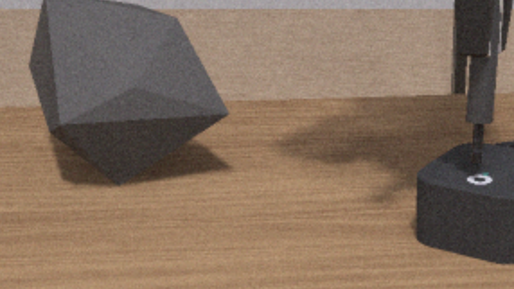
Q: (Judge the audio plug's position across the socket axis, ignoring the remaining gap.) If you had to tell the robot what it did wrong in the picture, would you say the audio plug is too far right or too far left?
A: I'd say it's too far left.
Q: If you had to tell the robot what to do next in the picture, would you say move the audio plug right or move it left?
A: I'd say move it right.
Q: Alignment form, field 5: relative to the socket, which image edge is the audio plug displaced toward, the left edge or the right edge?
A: Left edge
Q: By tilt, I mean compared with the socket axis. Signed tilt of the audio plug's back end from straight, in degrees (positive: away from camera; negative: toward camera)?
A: +7°
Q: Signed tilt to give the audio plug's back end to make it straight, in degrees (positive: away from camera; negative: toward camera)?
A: -7°
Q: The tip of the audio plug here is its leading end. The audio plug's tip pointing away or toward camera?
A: toward
